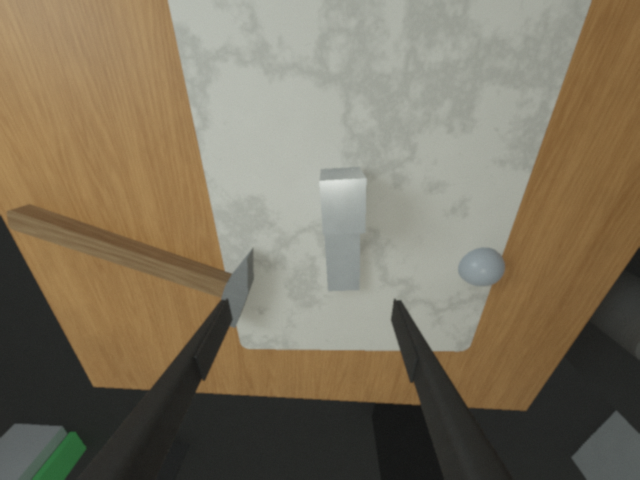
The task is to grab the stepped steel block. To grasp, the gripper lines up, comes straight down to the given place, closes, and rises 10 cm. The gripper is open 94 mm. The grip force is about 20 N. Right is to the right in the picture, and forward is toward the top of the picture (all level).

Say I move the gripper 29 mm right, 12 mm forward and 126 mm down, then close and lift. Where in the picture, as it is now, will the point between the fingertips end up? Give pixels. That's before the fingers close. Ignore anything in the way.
[346, 213]

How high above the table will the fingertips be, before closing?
22 mm

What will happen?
It's held firmly, and lifts cleanly.
